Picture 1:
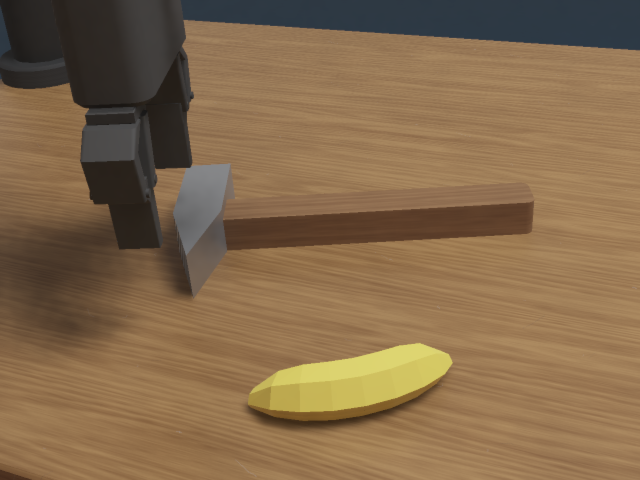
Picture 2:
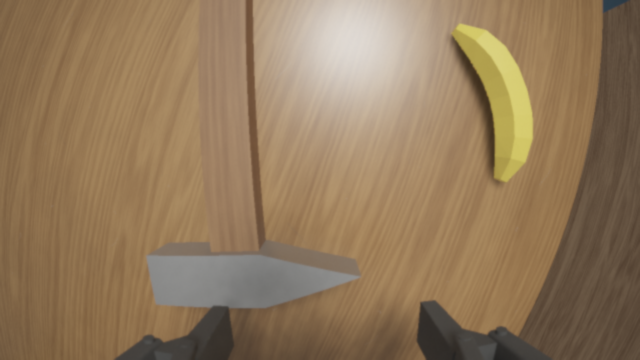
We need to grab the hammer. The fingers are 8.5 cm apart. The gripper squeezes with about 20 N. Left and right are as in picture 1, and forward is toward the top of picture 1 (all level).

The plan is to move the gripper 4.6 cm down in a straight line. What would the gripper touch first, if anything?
The hammer
